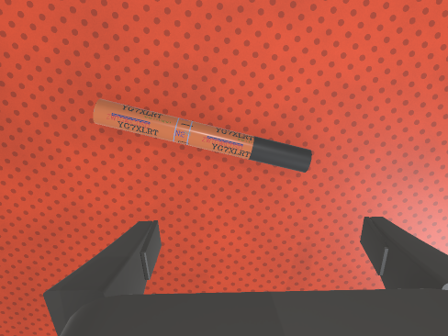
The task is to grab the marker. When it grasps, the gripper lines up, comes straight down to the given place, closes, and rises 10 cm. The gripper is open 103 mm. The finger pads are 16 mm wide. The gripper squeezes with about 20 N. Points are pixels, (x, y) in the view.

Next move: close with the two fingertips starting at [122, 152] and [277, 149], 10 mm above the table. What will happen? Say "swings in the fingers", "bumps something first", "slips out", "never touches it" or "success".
bumps something first
